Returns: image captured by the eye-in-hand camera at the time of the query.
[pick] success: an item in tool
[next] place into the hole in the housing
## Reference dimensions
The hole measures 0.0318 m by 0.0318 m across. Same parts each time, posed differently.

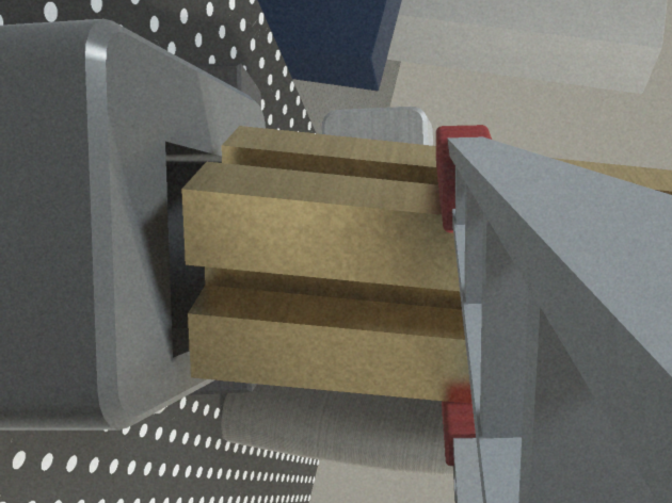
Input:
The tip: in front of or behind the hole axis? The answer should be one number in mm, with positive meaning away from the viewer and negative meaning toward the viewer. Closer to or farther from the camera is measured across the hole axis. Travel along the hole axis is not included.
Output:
-7.1
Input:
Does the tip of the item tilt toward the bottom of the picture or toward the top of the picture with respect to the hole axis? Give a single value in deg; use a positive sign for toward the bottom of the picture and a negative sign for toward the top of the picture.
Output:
-7
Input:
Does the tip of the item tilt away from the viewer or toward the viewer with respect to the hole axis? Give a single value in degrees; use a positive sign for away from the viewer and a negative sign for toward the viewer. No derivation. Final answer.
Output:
-8
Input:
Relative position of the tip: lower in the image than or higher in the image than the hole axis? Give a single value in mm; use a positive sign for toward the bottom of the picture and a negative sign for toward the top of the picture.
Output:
-0.5
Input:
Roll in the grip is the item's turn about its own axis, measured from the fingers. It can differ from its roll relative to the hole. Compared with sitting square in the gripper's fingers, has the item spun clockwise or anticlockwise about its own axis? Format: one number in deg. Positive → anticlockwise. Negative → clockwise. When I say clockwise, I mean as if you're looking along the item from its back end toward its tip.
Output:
0
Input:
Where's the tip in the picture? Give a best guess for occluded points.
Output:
[216, 243]
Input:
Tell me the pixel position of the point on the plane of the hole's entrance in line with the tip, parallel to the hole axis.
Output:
[194, 244]
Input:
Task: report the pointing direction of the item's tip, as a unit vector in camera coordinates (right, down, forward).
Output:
[-0.99, -0.10, -0.03]
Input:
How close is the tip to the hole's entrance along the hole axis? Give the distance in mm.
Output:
3.7 mm

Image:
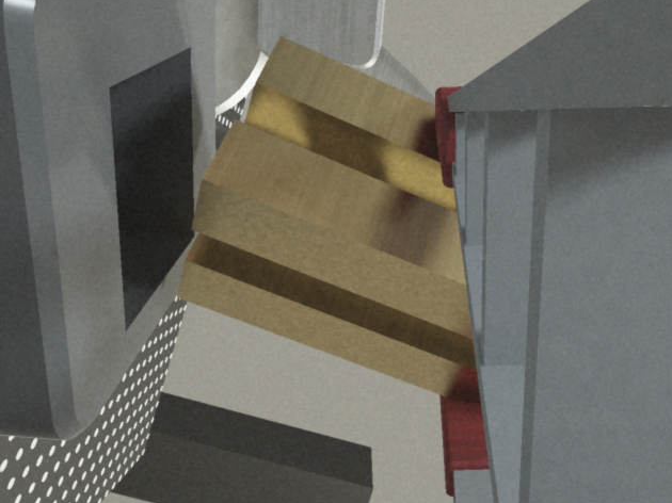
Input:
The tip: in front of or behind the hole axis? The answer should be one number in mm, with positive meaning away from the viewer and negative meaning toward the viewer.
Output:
5.4
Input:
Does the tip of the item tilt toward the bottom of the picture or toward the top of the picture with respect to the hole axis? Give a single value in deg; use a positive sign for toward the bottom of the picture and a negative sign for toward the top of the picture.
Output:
-17
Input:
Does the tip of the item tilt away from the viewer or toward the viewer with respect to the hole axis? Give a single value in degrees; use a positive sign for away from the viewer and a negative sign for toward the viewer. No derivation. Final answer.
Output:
-6
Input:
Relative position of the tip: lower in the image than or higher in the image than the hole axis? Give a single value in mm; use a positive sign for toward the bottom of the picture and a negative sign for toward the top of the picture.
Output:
-2.2
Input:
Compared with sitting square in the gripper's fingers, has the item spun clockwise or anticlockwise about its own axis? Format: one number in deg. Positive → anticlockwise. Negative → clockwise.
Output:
28
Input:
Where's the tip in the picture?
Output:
[227, 169]
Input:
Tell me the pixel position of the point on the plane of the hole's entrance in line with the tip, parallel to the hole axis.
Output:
[173, 163]
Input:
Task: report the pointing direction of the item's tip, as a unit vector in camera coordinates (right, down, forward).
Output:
[-0.91, -0.37, -0.18]
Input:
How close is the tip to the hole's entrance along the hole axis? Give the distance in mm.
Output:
8.0 mm

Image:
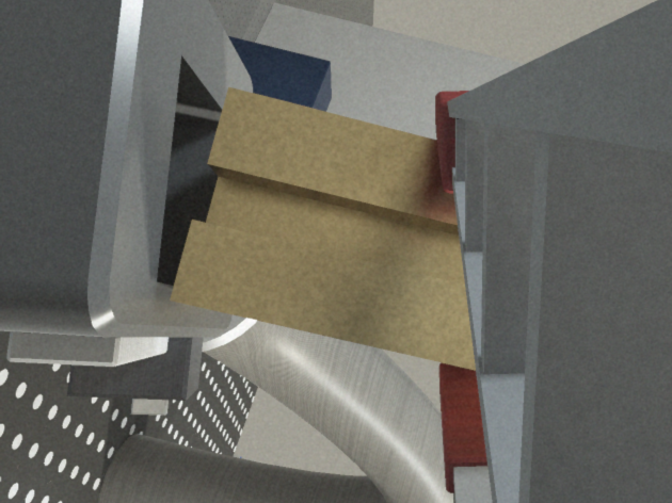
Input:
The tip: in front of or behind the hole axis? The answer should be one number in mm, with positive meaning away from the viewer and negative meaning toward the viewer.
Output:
-2.7
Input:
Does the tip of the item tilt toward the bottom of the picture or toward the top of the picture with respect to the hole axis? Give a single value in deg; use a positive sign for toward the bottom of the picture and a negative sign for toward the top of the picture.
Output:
-10
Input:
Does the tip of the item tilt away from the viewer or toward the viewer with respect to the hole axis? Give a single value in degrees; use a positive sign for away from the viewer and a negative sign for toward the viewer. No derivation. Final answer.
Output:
-3
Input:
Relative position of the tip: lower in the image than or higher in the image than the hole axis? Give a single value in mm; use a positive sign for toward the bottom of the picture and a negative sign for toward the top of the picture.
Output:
2.8
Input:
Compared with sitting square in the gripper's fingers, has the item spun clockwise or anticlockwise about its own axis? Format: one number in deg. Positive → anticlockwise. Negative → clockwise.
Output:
-32
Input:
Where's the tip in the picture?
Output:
[219, 209]
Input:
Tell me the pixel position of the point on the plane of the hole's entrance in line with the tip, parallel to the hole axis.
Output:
[195, 207]
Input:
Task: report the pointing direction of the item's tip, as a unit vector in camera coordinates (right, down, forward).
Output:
[-0.97, -0.23, -0.08]
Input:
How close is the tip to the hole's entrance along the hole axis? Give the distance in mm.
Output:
3.7 mm

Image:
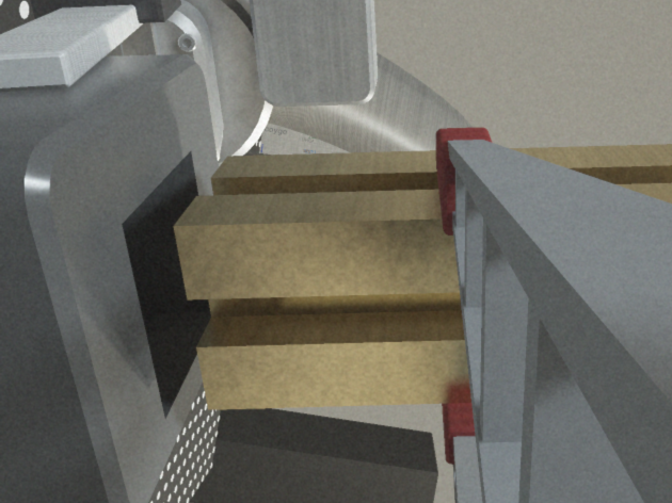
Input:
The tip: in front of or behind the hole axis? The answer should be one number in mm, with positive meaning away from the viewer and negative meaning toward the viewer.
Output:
0.0
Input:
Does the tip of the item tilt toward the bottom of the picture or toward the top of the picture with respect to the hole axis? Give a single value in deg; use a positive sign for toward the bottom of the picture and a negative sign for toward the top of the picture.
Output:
0
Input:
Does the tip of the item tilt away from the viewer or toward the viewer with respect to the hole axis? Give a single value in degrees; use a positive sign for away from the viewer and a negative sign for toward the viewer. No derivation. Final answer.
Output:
0
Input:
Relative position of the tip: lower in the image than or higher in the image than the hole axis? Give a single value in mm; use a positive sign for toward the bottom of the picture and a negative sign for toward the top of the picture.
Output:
0.0
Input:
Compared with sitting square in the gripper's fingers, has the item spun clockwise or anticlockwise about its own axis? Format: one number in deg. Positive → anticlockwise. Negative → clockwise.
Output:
0
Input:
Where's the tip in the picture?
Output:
[218, 274]
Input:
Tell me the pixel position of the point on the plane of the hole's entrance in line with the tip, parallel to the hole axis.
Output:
[179, 275]
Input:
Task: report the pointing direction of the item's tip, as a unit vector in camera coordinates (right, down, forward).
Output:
[-1.00, 0.03, 0.00]
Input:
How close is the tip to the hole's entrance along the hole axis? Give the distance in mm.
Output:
6.3 mm

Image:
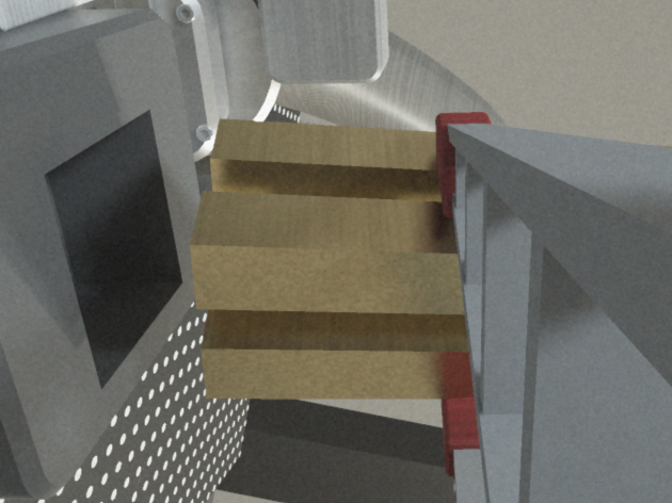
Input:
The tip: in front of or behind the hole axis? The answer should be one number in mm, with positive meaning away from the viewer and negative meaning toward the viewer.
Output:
1.0
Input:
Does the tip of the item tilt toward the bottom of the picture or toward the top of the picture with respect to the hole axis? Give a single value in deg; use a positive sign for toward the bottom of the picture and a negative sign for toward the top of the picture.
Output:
-2
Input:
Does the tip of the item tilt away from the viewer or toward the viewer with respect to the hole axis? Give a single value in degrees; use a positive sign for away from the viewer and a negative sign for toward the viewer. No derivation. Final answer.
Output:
-12
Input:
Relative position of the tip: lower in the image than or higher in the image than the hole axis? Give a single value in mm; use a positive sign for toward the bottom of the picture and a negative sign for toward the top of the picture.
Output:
2.5
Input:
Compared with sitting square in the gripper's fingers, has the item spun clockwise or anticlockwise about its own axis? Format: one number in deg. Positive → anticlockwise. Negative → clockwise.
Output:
16
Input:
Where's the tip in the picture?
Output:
[212, 256]
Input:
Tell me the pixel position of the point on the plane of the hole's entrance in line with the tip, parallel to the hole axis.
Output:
[130, 256]
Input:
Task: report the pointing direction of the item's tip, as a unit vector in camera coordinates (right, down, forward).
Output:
[-0.99, -0.04, -0.16]
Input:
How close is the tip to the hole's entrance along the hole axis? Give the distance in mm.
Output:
12.8 mm

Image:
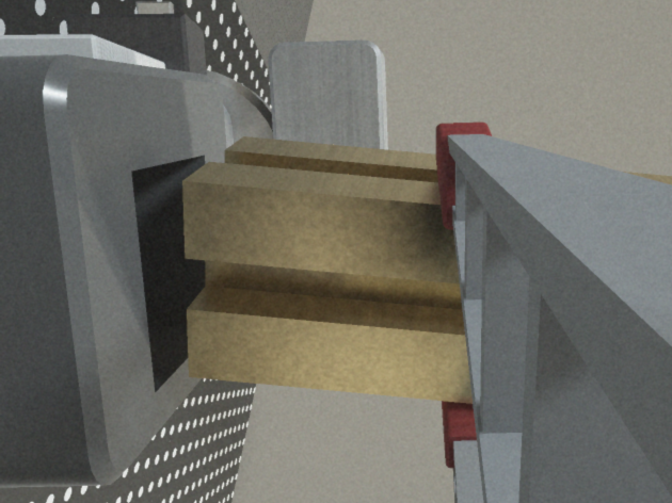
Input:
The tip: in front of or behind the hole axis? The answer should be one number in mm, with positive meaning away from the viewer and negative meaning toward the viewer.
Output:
-0.5
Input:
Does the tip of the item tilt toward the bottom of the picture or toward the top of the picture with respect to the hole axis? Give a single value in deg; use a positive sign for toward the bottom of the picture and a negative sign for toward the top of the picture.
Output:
-7
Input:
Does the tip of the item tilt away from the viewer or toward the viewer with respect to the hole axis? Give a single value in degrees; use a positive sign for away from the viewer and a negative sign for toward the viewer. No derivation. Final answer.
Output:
-1
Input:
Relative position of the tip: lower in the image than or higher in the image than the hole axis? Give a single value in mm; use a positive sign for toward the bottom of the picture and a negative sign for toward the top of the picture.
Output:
-2.0
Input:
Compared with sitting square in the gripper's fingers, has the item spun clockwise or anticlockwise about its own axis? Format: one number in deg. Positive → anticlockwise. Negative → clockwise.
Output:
-5
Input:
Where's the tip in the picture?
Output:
[218, 247]
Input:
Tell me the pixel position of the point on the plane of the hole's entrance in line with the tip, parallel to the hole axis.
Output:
[181, 248]
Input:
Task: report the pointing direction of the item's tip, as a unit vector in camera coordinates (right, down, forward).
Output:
[-1.00, -0.09, 0.00]
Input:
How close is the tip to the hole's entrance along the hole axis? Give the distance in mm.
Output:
6.0 mm

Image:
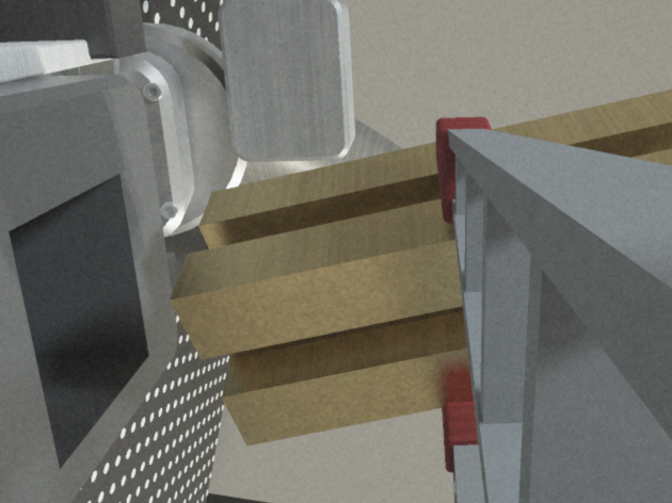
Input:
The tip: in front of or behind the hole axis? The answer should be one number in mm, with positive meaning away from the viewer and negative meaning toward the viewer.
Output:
15.0
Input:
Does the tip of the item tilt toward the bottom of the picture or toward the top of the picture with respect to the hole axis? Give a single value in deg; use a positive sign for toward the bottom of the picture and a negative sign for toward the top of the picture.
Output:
10
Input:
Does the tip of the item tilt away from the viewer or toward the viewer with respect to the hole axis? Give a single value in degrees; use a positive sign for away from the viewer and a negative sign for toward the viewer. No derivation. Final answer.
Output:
5
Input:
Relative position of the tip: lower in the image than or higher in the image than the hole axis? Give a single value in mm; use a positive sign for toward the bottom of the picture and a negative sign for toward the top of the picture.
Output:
1.8
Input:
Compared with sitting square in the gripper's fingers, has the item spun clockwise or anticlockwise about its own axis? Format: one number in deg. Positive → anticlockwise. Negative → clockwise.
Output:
8
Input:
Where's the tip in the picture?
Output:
[228, 314]
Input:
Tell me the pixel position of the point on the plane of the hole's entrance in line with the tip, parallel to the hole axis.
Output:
[135, 316]
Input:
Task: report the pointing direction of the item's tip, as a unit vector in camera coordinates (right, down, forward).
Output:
[-0.98, 0.21, 0.07]
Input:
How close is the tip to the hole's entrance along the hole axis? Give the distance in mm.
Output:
15.2 mm

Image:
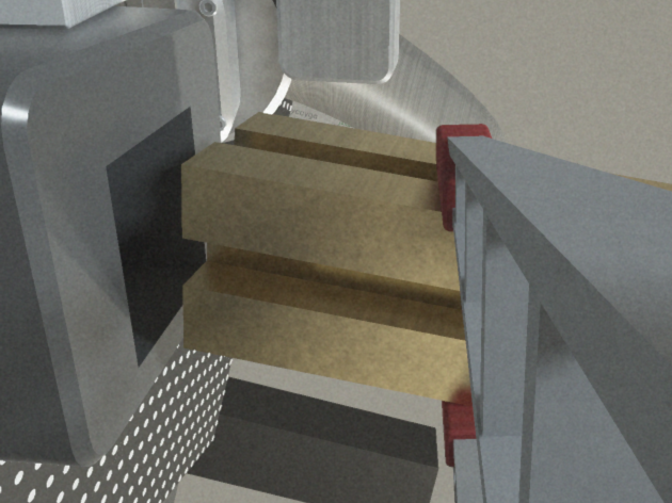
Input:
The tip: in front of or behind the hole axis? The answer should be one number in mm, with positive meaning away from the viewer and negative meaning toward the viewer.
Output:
2.8
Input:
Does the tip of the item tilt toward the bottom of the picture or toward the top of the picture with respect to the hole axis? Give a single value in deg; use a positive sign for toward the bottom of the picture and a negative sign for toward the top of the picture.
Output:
-7
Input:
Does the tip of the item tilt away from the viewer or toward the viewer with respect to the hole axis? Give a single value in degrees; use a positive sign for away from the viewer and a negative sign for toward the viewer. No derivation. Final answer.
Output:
3
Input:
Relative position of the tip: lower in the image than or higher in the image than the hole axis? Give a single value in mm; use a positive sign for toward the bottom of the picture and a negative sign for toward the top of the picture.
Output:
-1.5
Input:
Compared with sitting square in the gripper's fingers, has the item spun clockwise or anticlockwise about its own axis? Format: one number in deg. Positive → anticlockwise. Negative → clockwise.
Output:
-1
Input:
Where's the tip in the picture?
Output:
[223, 222]
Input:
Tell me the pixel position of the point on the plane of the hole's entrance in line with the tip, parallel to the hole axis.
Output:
[173, 219]
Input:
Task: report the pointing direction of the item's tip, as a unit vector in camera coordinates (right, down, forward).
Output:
[-0.98, -0.18, 0.07]
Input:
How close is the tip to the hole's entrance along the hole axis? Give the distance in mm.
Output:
8.3 mm
